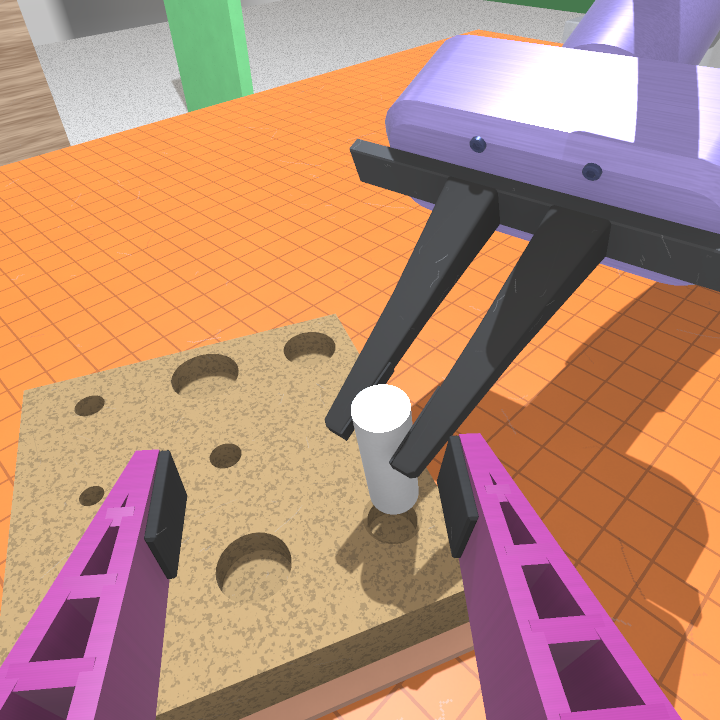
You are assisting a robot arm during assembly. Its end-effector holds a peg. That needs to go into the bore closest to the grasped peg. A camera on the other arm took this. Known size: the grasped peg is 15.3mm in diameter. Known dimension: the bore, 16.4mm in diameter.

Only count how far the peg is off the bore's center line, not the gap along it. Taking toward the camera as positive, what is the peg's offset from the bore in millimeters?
-0.7 mm
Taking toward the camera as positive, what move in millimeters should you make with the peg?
0.7 mm
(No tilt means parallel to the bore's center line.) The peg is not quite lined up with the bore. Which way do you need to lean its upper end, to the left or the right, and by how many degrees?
To the right, 5°
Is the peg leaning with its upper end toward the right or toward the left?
Its upper end is leaning toward the left.
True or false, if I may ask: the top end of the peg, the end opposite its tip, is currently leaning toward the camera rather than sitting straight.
True
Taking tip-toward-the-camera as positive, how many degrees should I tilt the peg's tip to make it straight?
7 degrees
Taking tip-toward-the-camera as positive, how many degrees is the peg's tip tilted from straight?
-7 degrees
